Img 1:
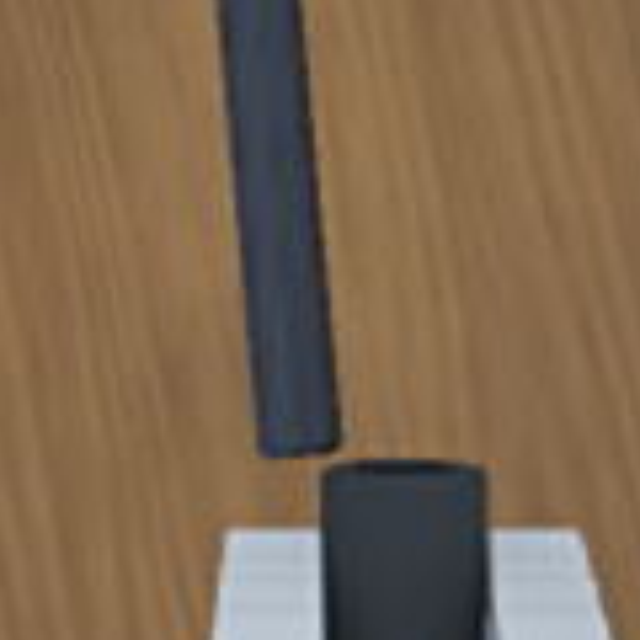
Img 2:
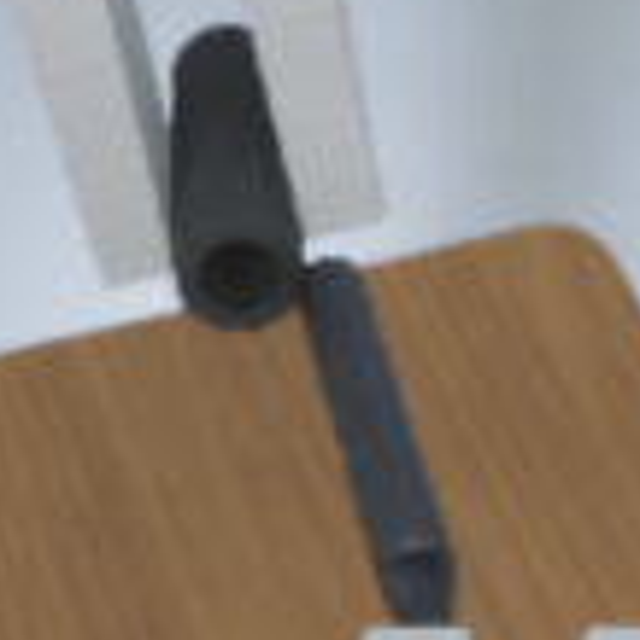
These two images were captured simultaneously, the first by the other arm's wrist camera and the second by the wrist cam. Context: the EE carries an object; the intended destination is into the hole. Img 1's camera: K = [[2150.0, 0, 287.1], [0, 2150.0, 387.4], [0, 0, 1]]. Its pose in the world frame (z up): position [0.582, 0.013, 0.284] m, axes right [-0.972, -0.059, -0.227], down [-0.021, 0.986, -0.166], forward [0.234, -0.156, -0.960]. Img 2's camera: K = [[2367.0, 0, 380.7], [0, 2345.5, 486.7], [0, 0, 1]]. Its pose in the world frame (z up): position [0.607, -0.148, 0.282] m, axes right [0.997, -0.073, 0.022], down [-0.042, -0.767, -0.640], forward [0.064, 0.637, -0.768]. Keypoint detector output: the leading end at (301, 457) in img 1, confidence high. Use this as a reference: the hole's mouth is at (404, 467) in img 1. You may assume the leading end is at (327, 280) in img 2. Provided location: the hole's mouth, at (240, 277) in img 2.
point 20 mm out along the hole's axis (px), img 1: (405, 177)
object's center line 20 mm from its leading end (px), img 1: (274, 173)
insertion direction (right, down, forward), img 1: [0.00, 1.00, 0.09]
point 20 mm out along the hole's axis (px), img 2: (247, 406)
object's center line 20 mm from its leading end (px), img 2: (371, 424)
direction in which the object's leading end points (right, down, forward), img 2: [-0.19, -0.64, 0.75]
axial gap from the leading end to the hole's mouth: 0 mm
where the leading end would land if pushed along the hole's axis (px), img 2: (327, 277)
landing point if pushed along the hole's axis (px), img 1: (301, 464)
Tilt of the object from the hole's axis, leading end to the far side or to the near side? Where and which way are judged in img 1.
near side
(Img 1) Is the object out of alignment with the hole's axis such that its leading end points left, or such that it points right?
right
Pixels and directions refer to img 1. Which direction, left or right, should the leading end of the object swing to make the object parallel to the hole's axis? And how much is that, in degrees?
6° left
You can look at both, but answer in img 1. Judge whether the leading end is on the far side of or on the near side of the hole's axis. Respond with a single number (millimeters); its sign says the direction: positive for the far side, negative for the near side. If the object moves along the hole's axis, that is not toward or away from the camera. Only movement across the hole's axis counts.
2
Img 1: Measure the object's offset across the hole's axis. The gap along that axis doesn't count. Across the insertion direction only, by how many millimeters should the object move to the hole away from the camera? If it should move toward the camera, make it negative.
-2 mm
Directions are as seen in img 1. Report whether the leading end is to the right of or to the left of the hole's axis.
left
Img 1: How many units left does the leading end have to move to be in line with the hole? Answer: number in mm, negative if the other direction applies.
-7
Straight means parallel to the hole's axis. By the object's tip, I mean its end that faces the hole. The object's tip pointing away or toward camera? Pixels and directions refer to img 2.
toward
